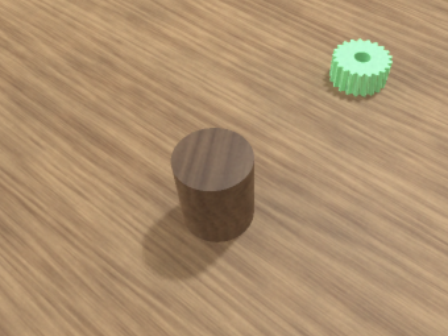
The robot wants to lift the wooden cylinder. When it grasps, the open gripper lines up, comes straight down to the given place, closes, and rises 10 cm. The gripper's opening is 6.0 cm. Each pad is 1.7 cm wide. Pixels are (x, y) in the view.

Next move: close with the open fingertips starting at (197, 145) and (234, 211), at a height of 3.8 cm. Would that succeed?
Yes.
